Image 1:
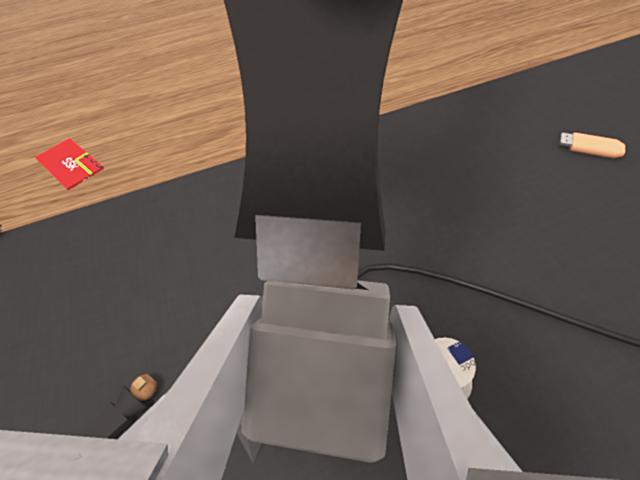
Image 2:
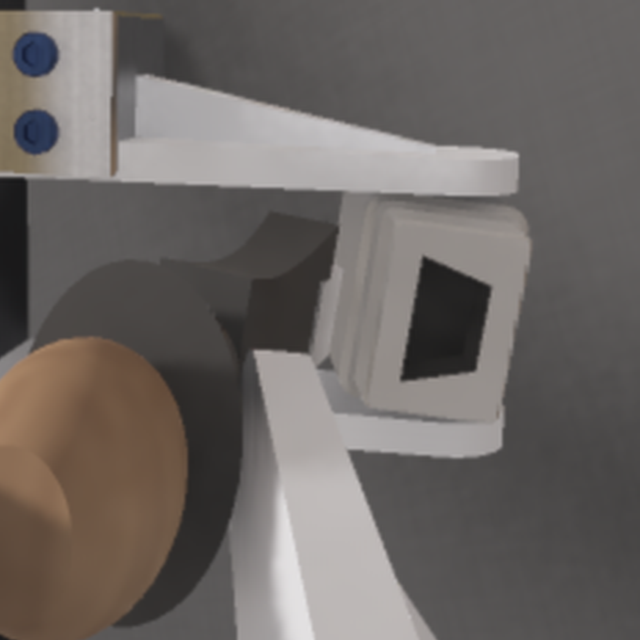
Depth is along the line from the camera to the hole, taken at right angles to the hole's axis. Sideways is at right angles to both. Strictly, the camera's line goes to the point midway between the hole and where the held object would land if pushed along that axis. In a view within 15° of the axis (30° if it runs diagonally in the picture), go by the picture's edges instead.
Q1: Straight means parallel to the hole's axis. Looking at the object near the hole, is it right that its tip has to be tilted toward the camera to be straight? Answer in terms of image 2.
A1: Yes

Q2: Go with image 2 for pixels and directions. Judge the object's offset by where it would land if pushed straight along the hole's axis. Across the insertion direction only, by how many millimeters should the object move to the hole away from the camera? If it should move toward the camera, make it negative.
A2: +9.4 mm

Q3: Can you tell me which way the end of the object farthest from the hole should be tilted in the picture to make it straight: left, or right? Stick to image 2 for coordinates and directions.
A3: Right

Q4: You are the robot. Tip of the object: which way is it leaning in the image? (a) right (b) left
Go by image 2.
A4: a

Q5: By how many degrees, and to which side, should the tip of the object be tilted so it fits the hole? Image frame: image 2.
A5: 15° to the left

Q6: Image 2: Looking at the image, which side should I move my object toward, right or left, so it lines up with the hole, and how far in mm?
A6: Right, 10.7 mm
